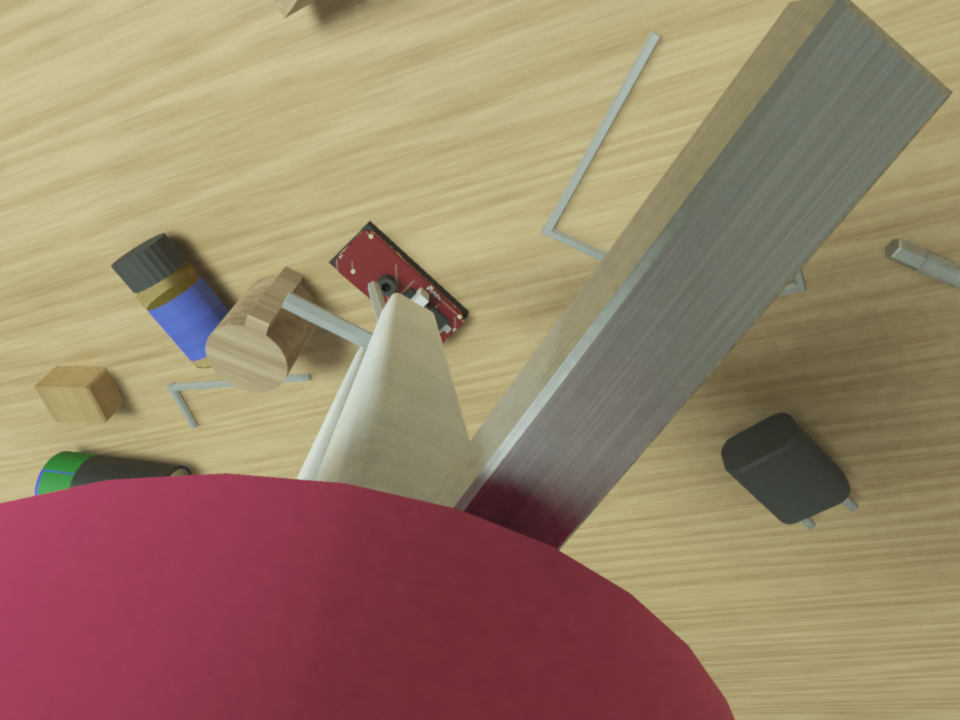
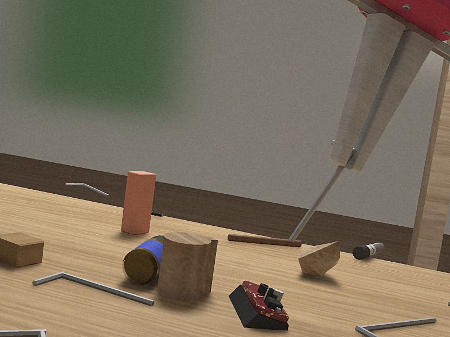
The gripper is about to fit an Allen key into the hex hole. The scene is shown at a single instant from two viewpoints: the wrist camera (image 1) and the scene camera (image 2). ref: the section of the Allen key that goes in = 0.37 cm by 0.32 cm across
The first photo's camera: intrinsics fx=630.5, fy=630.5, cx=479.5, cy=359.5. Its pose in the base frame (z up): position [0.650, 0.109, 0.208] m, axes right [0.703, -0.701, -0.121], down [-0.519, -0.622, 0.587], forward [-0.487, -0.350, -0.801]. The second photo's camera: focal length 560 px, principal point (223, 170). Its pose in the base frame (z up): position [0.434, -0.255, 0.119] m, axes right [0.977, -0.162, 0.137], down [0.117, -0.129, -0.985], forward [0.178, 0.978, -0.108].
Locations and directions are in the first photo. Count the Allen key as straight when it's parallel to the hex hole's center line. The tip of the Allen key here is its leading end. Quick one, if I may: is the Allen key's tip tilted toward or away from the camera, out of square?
Away

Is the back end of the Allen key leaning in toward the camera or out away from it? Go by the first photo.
toward

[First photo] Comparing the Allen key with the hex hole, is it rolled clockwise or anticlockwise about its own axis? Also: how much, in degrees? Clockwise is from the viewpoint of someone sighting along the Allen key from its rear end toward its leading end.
Anticlockwise, 13°

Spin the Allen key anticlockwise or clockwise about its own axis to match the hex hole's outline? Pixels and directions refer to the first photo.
Clockwise

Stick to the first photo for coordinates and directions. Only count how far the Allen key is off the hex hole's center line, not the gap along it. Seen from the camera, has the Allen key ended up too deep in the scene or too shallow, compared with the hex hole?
Too shallow

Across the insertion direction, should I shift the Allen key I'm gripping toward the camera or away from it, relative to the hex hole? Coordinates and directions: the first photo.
I should shift it away from the camera.
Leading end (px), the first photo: (373, 286)
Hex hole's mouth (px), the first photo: (386, 287)
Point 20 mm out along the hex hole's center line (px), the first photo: (381, 307)
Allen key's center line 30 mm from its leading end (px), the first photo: (380, 309)
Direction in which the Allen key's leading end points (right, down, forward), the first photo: [-0.22, -0.31, 0.93]
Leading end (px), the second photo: (291, 240)
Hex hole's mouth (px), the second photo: (265, 285)
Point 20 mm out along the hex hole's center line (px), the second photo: (278, 256)
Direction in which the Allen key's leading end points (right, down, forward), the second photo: [-0.56, 0.83, 0.04]
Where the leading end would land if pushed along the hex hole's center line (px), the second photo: (272, 284)
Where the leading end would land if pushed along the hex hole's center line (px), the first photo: (381, 257)

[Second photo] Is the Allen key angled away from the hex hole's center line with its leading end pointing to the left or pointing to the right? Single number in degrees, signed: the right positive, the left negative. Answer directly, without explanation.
-11

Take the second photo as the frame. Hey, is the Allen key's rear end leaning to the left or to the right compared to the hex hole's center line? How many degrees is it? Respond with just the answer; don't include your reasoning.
Right, 11°
